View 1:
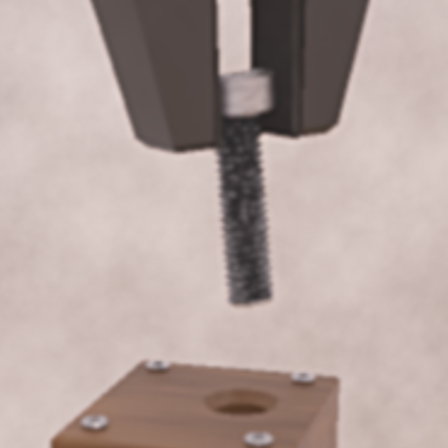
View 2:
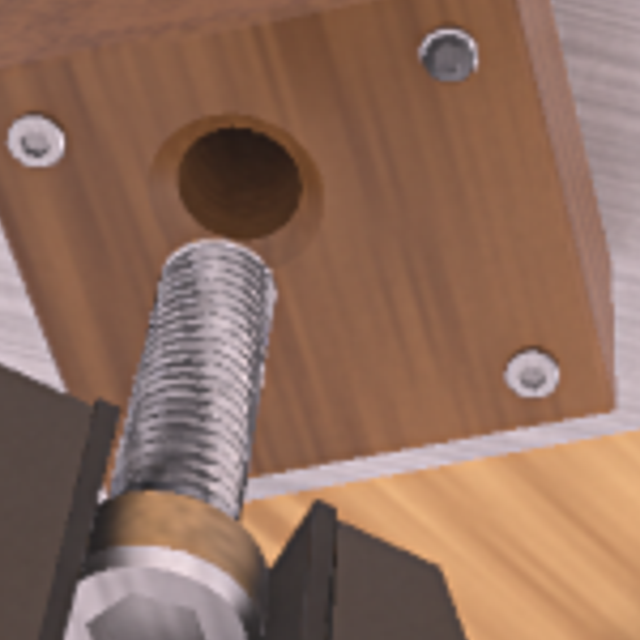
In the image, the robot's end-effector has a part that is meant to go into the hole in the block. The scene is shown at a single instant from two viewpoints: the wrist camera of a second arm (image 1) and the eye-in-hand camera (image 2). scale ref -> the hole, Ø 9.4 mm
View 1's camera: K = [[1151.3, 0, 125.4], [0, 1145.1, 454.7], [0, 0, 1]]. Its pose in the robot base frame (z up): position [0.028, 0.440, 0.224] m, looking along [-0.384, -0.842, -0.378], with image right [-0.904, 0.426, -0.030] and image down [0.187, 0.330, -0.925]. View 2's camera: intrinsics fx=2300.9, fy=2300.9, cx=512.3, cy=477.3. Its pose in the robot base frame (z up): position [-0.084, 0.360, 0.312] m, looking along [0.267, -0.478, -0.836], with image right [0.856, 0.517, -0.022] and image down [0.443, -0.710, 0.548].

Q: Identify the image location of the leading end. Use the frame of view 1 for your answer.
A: (250, 301)

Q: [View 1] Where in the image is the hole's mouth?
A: (241, 401)

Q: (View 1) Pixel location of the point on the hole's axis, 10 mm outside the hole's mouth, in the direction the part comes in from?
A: (241, 344)

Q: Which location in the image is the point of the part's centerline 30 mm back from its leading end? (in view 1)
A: (235, 108)

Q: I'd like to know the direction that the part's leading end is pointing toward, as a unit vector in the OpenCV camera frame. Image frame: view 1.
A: [0.12, 0.93, 0.34]

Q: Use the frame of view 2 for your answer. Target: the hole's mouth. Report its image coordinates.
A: (236, 195)

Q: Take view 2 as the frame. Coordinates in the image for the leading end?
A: (218, 285)

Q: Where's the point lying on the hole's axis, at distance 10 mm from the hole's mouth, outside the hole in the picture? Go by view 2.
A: (218, 259)

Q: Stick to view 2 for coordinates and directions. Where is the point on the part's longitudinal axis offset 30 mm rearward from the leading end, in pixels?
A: (160, 579)

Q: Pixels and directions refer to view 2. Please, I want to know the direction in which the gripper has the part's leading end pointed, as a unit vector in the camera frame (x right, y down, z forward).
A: [0.01, -0.62, 0.78]

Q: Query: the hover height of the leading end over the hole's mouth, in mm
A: 17.9 mm

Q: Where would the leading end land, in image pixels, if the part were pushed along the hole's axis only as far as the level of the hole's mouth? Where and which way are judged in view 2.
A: (250, 169)

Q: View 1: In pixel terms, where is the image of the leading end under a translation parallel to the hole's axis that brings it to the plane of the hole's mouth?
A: (249, 406)

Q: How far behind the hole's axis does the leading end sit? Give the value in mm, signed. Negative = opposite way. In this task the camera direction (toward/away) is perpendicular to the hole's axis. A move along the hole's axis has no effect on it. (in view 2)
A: -2.4

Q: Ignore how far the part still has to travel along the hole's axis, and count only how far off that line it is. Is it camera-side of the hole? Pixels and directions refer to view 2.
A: Yes.

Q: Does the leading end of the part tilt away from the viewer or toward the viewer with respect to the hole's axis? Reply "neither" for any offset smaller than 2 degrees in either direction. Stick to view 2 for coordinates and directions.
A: Toward

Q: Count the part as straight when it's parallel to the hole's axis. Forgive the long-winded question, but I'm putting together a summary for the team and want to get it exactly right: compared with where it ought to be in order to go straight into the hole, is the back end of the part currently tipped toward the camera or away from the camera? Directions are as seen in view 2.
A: Away

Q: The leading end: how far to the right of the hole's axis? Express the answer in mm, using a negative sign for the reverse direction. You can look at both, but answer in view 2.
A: 0.4

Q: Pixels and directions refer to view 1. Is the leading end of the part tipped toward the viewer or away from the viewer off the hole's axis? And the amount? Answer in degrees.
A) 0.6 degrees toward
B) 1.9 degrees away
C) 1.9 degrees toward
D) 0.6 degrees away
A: C

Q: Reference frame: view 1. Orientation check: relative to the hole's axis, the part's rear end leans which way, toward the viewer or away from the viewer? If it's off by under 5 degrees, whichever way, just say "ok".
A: ok
